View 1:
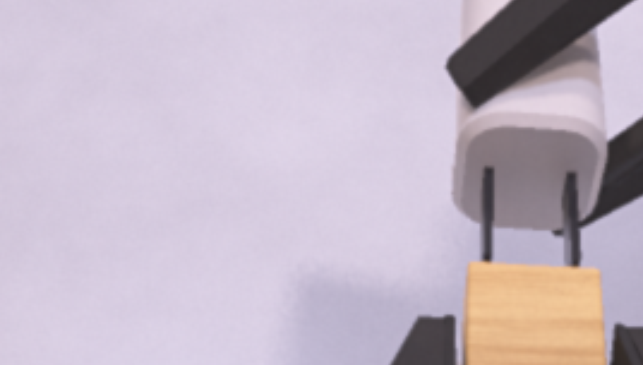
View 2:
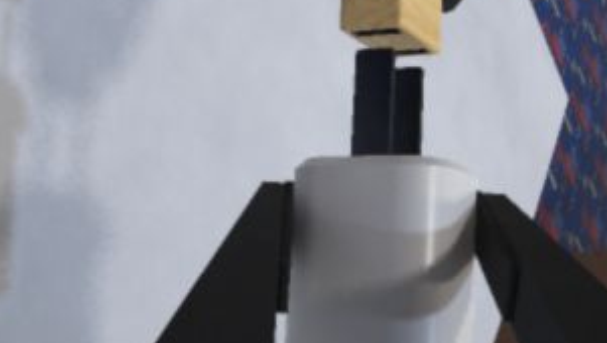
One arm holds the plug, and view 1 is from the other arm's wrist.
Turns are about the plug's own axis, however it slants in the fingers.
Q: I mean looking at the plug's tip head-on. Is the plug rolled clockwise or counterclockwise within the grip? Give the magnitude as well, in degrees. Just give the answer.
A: clockwise, 29°
